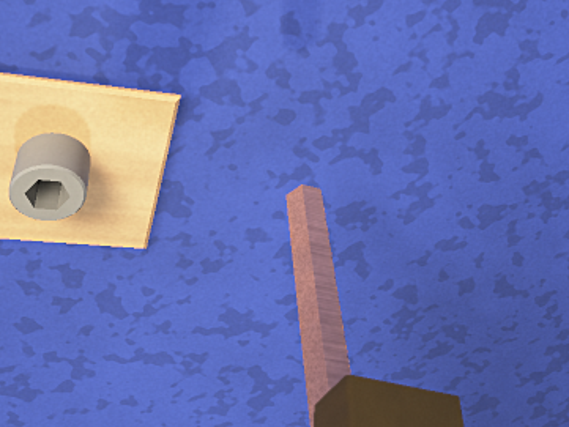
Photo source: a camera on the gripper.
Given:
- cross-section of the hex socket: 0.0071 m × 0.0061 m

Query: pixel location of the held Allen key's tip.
(304, 198)
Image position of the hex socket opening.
(47, 195)
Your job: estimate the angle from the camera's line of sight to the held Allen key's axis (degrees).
41.8 deg
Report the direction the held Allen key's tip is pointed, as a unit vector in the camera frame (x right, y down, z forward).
[-0.13, -0.50, 0.86]
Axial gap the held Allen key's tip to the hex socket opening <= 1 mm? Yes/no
No
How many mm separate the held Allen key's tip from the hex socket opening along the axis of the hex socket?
11.2 mm
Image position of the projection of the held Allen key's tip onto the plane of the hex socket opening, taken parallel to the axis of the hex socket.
(295, 151)
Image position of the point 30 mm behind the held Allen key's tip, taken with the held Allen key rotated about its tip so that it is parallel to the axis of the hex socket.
(336, 363)
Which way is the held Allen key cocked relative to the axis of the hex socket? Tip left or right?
Right
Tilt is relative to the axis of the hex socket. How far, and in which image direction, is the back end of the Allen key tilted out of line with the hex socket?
2.6° to the left
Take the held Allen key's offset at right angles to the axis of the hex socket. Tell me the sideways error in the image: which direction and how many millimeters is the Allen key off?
Right, 39.8 mm
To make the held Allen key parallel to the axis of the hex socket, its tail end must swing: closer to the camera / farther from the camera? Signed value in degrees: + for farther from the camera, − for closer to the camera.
+1.2
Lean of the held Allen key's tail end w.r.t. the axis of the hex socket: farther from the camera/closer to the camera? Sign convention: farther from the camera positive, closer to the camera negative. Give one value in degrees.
-1.2
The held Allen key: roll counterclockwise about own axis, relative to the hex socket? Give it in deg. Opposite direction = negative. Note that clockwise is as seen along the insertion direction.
-7.1
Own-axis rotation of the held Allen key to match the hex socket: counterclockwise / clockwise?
Counterclockwise
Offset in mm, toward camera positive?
7.4 mm
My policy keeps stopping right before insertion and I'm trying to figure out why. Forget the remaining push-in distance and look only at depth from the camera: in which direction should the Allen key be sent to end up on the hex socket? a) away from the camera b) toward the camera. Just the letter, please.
a
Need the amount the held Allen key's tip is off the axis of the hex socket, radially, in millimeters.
40.5 mm
